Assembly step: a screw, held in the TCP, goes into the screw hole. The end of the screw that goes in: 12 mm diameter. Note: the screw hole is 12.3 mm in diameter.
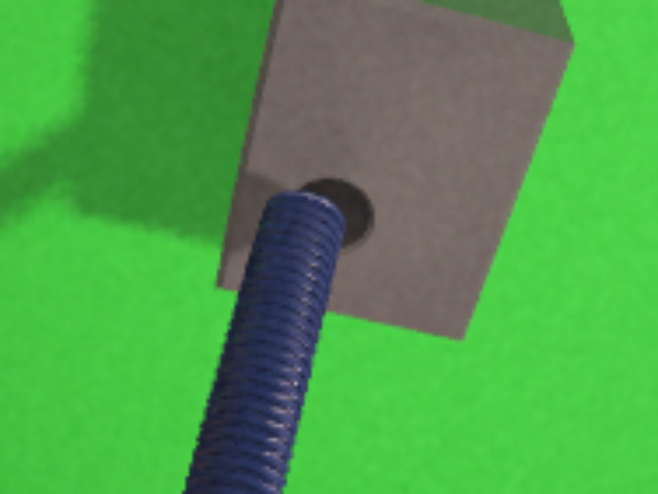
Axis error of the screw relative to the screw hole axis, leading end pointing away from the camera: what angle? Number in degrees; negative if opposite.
-19
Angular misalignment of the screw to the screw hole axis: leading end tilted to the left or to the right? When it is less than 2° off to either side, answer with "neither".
Right
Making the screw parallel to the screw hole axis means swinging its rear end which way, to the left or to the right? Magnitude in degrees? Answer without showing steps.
5° right
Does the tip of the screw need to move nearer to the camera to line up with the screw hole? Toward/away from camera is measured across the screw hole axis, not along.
No
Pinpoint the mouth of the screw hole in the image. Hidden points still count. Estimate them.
[328, 217]
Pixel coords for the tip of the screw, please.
[304, 216]
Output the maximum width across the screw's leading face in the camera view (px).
82
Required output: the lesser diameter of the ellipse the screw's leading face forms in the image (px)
52
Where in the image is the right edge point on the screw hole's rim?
[369, 224]
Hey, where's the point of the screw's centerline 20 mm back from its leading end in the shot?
[273, 333]
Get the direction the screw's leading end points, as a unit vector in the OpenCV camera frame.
[0.12, -0.83, 0.54]
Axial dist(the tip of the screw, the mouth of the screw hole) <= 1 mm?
No
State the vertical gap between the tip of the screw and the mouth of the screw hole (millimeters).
8
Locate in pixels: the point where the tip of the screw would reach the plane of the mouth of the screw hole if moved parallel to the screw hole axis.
[309, 188]
